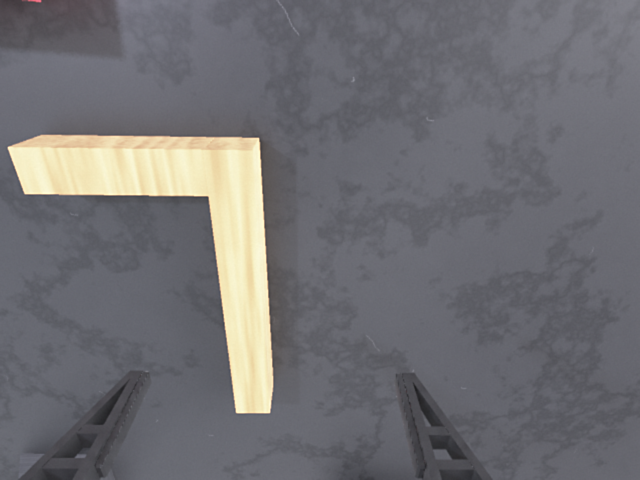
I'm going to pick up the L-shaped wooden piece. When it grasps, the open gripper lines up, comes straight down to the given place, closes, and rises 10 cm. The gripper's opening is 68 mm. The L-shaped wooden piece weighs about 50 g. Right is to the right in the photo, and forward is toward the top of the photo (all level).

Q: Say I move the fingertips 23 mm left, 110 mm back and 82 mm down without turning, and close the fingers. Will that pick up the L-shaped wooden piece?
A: No.

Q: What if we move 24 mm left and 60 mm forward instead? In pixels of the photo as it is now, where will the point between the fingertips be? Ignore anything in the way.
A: (141, 168)

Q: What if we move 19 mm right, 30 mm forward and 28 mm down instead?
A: (338, 235)

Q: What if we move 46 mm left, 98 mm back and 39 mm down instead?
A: (198, 457)
